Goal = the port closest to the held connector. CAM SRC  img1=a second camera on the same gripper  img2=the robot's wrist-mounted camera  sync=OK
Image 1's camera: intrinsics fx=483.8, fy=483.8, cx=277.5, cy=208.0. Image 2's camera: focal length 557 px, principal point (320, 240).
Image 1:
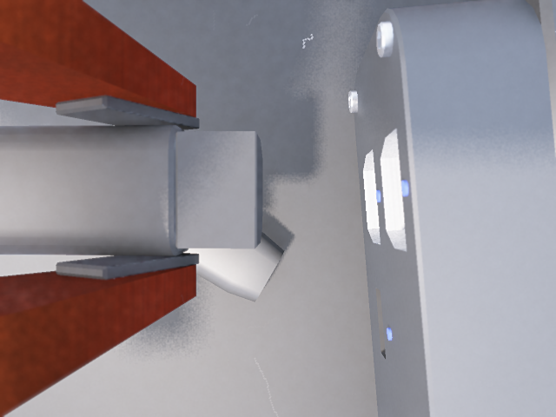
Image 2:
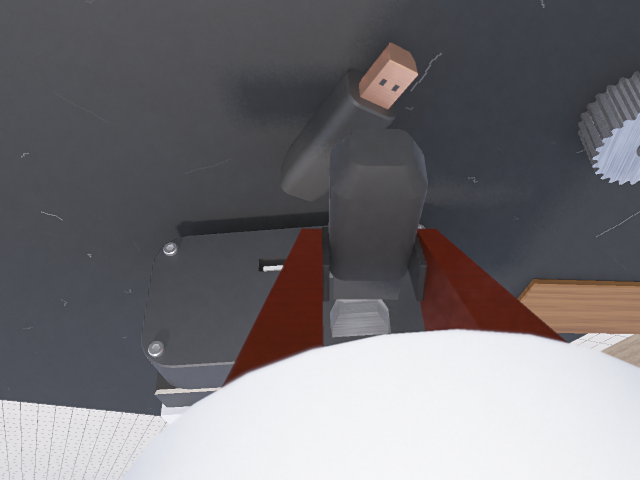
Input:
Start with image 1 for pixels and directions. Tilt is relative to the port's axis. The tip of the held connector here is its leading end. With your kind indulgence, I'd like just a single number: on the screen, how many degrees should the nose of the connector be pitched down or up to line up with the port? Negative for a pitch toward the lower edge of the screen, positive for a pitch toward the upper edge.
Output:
+4°
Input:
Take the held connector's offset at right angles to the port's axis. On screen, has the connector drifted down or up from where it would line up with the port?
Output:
Up
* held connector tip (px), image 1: (259, 191)
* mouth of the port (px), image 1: (391, 192)
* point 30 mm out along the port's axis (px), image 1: (189, 207)
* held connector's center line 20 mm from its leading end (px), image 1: (126, 191)
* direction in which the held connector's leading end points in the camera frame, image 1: [1.00, 0.00, -0.04]
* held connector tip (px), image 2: (364, 279)
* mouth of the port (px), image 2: (359, 314)
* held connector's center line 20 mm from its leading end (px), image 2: (370, 232)
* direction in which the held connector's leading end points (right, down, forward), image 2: [0.00, 0.58, 0.82]
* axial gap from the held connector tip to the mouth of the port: 19.3 mm
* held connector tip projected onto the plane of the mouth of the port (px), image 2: (365, 314)
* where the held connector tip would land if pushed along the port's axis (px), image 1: (390, 181)
